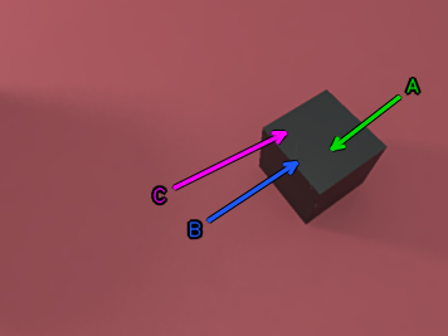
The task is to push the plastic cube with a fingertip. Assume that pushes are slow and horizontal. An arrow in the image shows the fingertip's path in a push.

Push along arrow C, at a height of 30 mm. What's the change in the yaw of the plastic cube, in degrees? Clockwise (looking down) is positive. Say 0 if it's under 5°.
22
